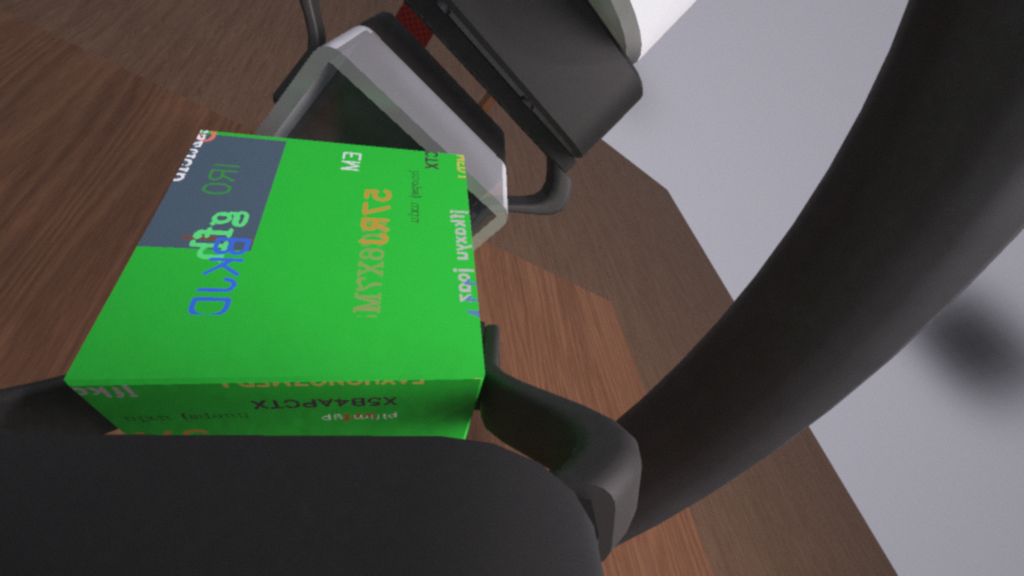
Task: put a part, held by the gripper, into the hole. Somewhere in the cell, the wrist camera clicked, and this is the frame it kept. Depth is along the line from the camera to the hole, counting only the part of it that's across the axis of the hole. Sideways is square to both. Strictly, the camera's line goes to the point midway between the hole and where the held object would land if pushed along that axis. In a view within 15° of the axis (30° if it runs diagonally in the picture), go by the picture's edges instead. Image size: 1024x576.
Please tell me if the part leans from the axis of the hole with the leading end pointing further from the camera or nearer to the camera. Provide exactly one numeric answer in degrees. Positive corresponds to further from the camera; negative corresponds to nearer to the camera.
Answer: -8

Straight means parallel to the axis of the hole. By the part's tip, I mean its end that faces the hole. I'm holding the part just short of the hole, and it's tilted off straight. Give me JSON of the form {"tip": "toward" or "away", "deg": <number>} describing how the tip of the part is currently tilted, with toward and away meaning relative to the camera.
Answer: {"tip": "toward", "deg": 8}

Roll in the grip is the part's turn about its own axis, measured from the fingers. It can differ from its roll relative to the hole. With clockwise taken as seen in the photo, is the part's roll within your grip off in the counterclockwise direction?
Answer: No

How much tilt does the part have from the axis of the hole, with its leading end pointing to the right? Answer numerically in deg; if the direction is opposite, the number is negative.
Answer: -12

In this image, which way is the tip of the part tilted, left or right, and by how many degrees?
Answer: Left, 12 degrees

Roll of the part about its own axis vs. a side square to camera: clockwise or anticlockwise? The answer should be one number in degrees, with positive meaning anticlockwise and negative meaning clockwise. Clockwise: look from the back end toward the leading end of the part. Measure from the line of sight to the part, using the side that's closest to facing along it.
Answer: 10
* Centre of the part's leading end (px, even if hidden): (350, 231)
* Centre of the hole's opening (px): (358, 213)
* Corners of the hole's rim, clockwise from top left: (329, 61), (497, 216), (378, 318), (216, 211)
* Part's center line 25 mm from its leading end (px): (339, 307)
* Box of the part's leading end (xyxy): [205, 131, 460, 296]
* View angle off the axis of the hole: 32 degrees
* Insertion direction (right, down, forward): [-0.02, -0.61, 0.79]
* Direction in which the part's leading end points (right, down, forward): [-0.12, -0.77, 0.62]
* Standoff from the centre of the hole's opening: 9.5 mm
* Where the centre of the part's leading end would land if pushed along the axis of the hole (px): (358, 214)
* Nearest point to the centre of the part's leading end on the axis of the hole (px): (349, 230)
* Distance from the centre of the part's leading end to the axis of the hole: 0.2 mm
